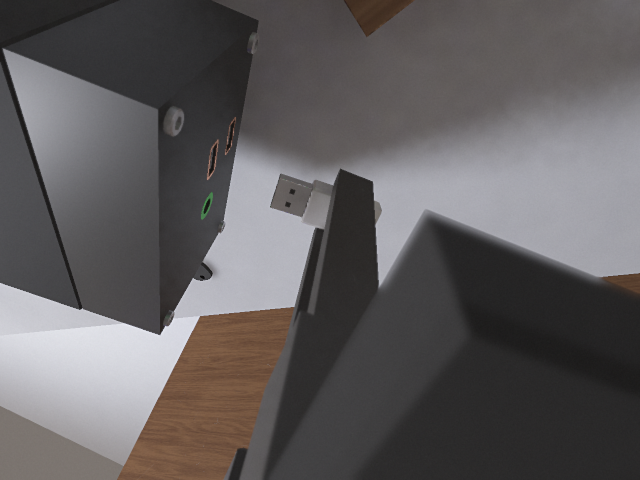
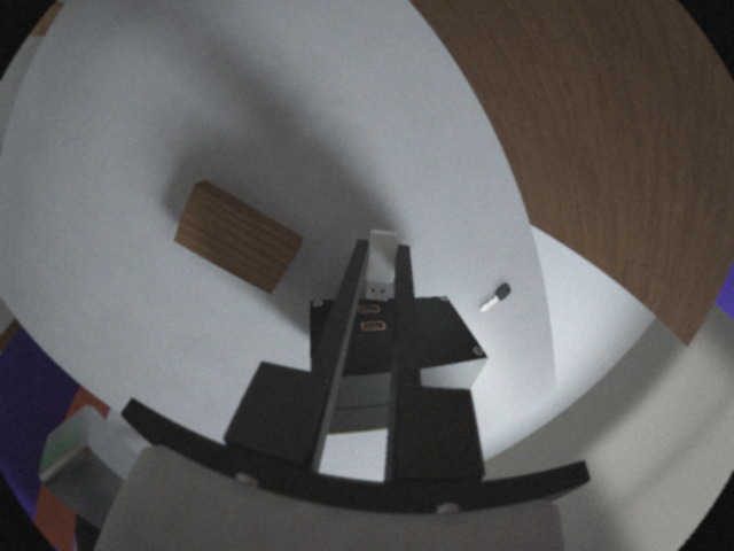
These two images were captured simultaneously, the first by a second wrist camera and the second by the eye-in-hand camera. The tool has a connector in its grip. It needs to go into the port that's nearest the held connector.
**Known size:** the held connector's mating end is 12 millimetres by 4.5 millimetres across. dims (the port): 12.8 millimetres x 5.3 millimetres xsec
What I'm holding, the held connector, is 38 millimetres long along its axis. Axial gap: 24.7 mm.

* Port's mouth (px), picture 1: [212, 160]
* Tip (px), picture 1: [275, 190]
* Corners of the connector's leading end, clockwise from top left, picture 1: [280, 172], [279, 177], [269, 207], [271, 202]
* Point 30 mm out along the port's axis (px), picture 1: [291, 190]
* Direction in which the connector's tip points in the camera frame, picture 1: [-0.94, -0.29, -0.18]
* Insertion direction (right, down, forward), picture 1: [-0.93, -0.35, -0.09]
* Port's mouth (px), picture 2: [373, 325]
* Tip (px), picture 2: [377, 298]
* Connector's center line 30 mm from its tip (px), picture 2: [383, 246]
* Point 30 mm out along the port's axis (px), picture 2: [378, 285]
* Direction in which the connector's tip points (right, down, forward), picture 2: [-0.09, 0.91, 0.40]
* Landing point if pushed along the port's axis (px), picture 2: [372, 330]
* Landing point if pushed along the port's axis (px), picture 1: [207, 164]

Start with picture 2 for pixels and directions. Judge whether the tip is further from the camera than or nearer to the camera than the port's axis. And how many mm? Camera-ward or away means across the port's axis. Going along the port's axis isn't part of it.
Nearer, 4.7 mm

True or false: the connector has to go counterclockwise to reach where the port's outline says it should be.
True.

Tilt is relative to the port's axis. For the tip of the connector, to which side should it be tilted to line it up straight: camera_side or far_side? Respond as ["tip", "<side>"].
["tip", "far_side"]

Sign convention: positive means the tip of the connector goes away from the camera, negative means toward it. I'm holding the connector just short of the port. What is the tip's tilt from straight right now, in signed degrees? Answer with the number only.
-7
